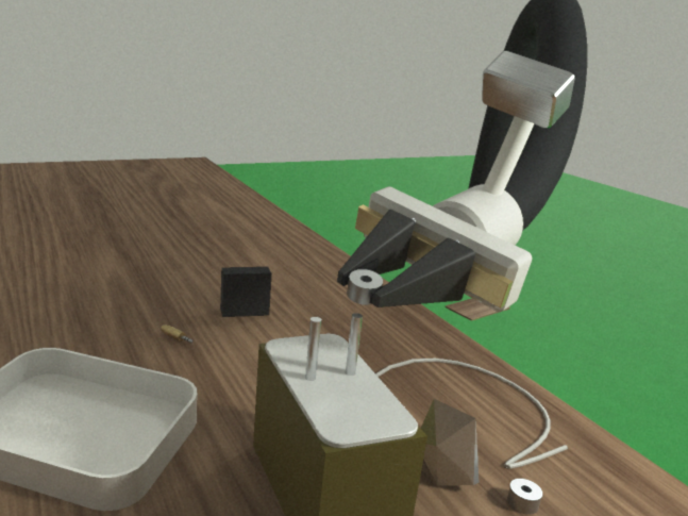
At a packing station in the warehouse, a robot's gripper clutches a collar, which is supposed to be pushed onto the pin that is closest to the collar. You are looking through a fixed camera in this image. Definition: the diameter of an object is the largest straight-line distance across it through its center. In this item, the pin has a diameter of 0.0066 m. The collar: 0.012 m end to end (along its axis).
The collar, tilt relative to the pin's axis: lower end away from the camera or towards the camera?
away

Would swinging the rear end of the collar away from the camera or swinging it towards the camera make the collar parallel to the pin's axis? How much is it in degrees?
11° away

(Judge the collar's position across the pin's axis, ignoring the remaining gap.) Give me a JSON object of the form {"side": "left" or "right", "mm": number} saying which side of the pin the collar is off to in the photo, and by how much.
{"side": "right", "mm": 2.0}

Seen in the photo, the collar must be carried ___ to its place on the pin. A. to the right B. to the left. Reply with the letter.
B

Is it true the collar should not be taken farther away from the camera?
Yes

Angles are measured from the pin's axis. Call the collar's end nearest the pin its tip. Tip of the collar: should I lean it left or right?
Right.

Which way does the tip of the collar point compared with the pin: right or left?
Left
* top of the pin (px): (357, 315)
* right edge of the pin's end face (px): (362, 316)
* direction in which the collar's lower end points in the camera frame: [-0.07, 0.84, 0.54]
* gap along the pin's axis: 12.4 mm
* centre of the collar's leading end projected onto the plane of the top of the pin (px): (360, 313)
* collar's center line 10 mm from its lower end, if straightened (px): (364, 280)
